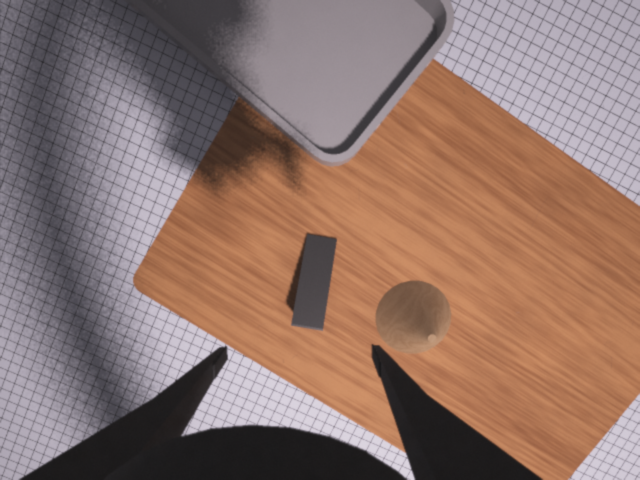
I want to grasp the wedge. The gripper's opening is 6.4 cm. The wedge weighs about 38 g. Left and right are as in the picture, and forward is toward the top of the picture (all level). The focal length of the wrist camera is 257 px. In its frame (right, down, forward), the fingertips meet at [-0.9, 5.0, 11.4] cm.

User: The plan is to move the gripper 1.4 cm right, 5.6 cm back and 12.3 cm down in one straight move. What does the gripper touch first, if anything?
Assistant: Nothing

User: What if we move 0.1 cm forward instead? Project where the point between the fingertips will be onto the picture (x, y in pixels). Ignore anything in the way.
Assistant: [299, 348]

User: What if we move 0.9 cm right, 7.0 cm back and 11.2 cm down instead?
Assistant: [319, 358]
